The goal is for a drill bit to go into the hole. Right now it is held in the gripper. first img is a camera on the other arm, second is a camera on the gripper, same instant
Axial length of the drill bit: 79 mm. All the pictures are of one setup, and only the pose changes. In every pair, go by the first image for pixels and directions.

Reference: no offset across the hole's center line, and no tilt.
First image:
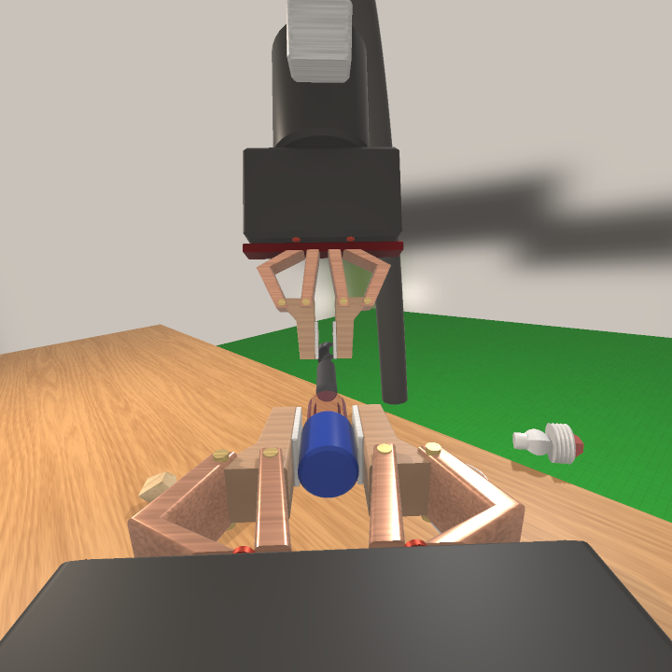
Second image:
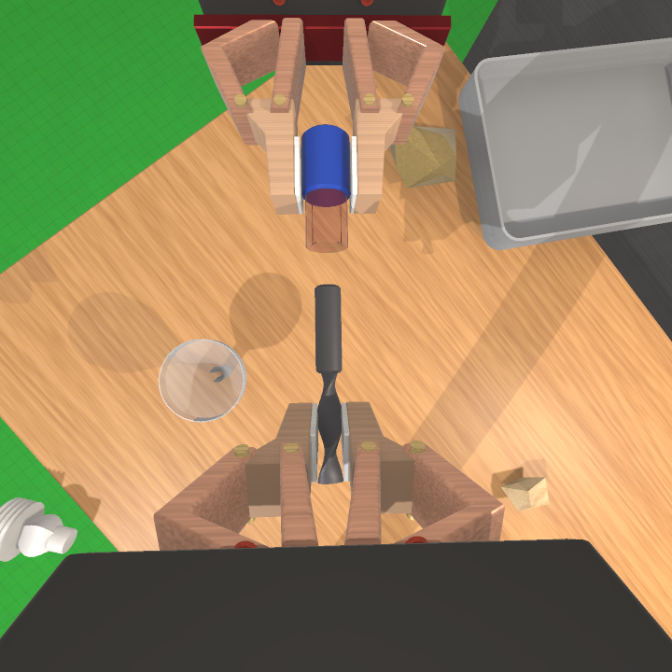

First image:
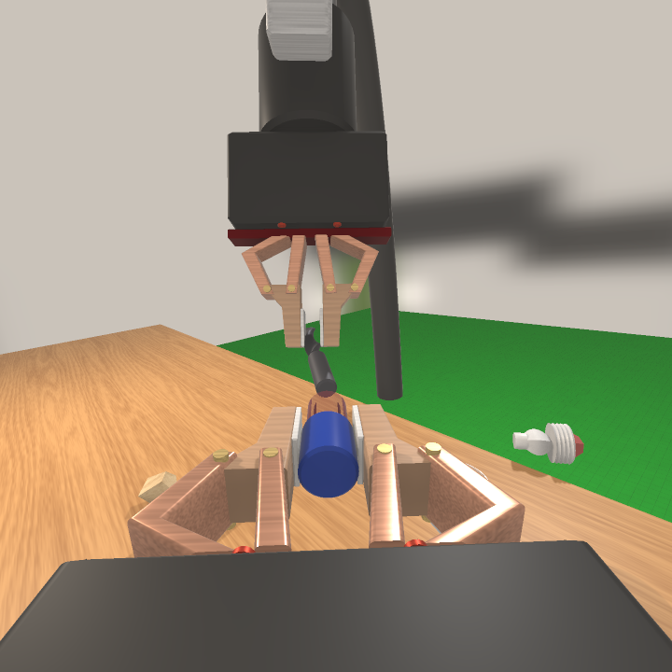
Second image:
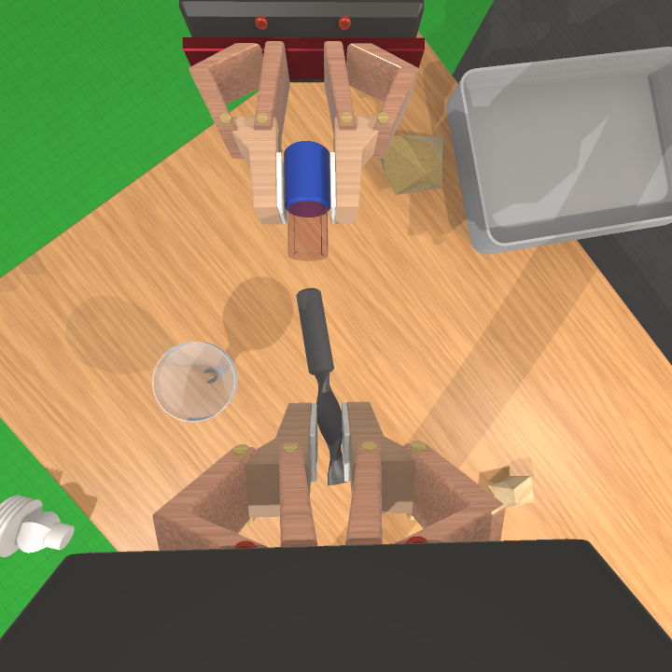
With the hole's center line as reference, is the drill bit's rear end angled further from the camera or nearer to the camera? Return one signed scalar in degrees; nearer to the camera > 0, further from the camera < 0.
7

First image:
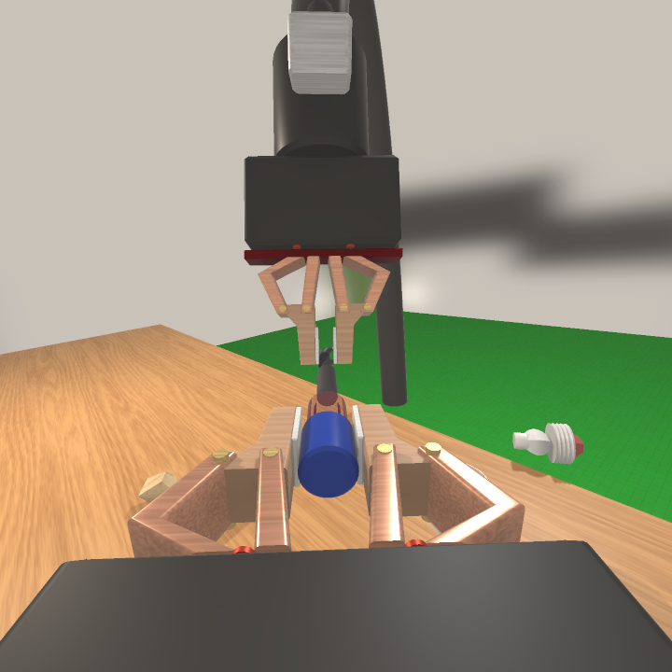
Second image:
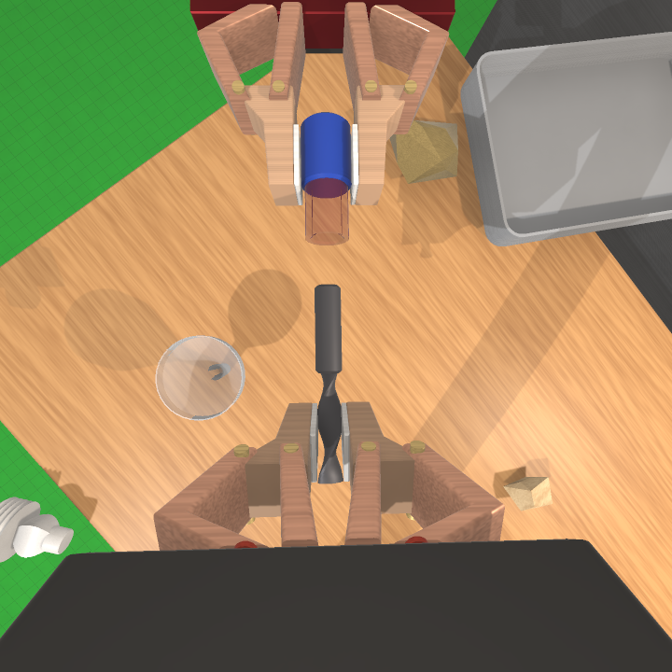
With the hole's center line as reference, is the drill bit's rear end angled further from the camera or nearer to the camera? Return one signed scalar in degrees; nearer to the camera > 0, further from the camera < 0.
-1

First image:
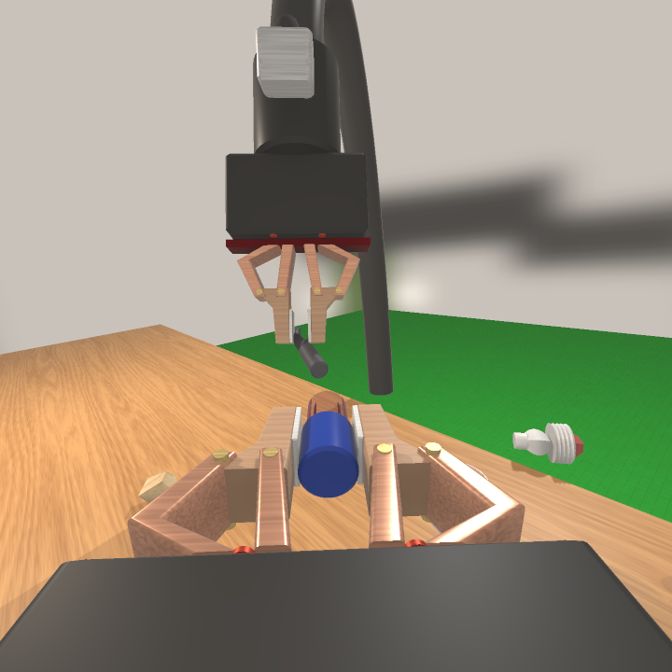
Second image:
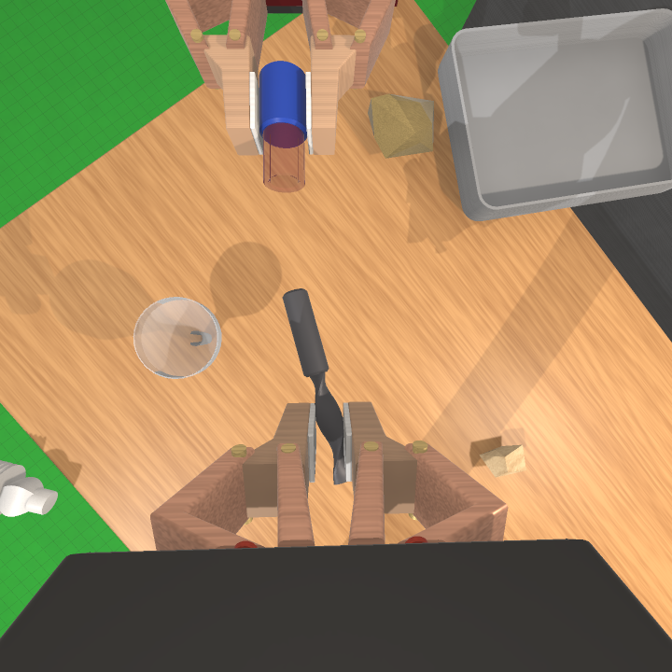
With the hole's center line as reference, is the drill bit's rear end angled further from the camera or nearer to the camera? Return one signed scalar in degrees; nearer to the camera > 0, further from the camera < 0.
2
